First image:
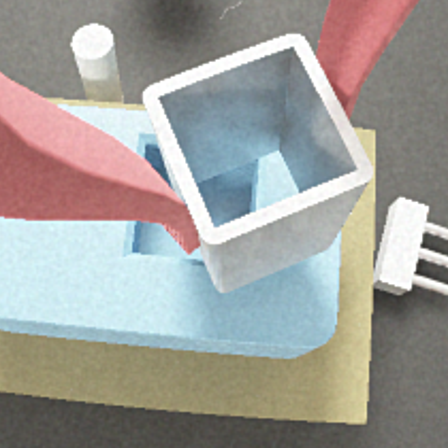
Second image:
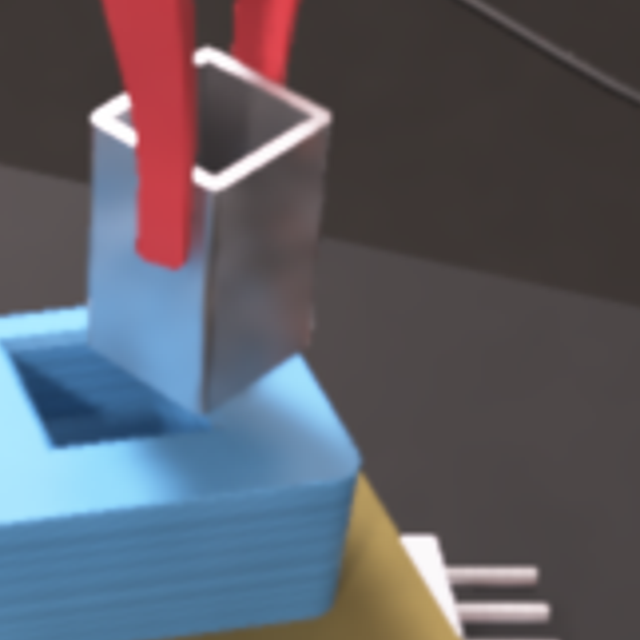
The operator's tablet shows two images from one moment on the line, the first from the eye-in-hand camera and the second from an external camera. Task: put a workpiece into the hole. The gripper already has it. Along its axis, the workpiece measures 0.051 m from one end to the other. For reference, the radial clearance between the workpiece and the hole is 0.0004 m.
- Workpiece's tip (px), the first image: (252, 214)
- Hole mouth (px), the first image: (197, 199)
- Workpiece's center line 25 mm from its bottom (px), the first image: (253, 181)
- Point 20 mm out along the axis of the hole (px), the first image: (198, 172)
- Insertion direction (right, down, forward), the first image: [-0.09, 0.22, 0.97]
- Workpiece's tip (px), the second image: (197, 342)
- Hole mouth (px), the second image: (110, 382)
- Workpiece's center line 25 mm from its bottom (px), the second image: (204, 236)
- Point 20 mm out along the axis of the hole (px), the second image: (120, 296)
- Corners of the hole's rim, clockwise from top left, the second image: (8, 344), (162, 325), (215, 422), (55, 442)
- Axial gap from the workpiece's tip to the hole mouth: 12.1 mm
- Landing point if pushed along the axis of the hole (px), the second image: (190, 394)
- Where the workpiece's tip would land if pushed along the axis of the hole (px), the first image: (247, 228)
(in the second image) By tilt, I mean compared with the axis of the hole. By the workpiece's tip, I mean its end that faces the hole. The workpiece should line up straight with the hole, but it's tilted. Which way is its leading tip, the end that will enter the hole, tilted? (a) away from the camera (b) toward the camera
a
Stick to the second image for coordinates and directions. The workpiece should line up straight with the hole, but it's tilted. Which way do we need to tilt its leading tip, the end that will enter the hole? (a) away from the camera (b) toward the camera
b
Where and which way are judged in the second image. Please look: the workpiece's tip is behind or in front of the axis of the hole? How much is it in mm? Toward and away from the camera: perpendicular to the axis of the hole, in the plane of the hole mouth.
0.6 mm in front
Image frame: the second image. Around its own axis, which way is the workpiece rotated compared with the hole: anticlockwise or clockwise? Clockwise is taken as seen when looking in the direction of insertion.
Anticlockwise
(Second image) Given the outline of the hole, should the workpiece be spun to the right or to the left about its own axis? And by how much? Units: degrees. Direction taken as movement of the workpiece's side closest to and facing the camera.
28 deg left
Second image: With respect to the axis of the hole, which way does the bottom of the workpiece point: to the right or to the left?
Right
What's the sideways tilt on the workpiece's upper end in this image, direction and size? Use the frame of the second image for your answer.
Left, 4°
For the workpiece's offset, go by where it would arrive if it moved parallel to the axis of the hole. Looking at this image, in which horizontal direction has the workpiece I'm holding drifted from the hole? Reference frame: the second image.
To the right.
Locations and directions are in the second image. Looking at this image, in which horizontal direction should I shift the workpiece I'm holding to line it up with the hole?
To the left.
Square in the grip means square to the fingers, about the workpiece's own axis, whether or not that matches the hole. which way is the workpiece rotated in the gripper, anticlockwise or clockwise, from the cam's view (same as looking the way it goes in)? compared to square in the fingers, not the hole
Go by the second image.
clockwise
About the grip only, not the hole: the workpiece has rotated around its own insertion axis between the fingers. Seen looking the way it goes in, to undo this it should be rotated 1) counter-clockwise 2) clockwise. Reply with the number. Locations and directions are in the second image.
1
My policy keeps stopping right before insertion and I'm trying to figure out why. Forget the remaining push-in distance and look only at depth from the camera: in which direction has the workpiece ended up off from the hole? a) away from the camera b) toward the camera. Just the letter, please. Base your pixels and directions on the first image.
b
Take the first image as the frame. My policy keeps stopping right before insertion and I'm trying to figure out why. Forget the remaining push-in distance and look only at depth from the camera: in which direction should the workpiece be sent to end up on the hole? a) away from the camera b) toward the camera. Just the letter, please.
a
